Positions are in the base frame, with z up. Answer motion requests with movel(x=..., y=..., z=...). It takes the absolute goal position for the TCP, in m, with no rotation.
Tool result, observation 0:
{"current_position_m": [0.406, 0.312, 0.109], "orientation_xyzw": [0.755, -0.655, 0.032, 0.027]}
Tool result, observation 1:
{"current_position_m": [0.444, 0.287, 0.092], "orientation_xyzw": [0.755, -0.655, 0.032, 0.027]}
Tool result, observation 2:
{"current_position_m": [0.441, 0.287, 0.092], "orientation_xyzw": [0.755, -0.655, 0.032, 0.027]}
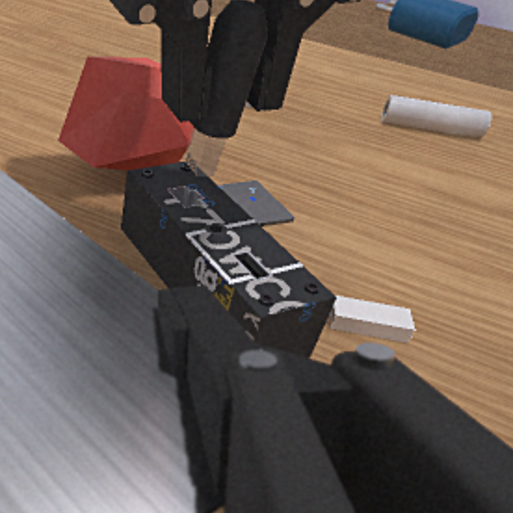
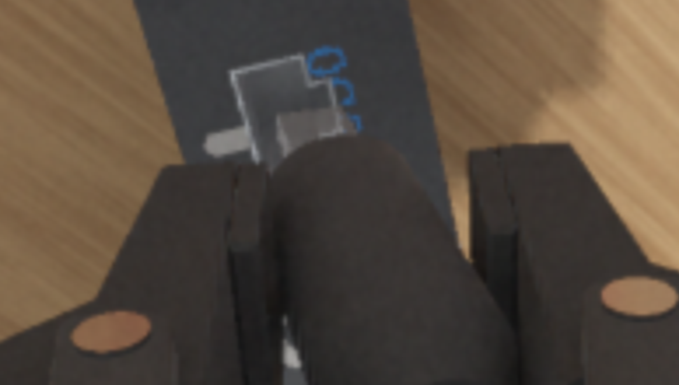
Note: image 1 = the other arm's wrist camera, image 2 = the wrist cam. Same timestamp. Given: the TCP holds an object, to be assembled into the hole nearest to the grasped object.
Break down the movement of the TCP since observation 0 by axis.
[0.035, -0.025, -0.017]
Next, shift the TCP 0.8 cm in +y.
movel(x=0.441, y=0.295, z=0.092)
